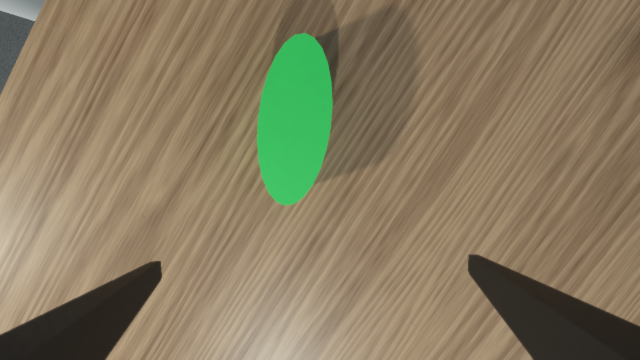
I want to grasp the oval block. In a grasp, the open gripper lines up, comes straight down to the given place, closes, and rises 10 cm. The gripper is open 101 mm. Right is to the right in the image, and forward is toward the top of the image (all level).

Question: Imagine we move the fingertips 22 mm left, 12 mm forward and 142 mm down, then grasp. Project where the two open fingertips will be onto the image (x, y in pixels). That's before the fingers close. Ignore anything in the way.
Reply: (206, 168) and (356, 165)

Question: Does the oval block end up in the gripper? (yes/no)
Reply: yes
